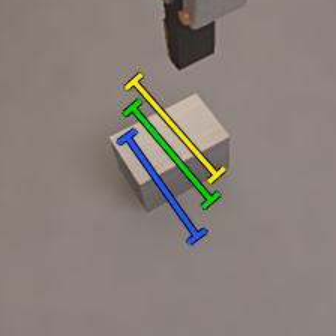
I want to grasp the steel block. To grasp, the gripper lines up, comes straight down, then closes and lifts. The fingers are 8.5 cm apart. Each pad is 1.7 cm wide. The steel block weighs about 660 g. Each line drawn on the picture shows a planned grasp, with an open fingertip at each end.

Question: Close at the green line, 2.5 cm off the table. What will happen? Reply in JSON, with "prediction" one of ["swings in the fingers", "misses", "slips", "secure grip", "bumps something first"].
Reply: {"prediction": "secure grip"}
